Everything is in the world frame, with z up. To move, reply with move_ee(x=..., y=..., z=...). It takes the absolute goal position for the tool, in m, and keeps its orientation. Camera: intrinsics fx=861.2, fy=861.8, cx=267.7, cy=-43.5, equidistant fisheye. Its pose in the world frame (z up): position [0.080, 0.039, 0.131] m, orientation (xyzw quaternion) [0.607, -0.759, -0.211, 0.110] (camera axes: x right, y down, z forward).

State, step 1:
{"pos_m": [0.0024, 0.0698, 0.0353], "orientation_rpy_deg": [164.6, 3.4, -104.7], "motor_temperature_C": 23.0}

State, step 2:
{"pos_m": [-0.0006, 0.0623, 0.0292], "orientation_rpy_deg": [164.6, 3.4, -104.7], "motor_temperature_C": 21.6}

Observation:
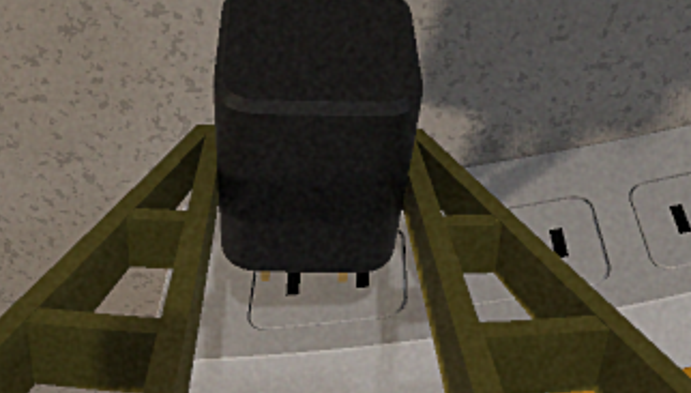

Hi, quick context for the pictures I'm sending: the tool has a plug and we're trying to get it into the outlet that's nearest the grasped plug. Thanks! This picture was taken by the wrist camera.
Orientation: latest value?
[164.6, 3.4, -104.7]
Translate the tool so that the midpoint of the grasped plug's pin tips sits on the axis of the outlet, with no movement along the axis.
move_ee(x=-0.0006, y=0.0605, z=0.0224)
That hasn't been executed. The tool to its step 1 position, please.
move_ee(x=0.0024, y=0.0698, z=0.0353)
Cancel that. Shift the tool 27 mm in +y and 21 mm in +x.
move_ee(x=0.0204, y=0.0893, z=0.0292)
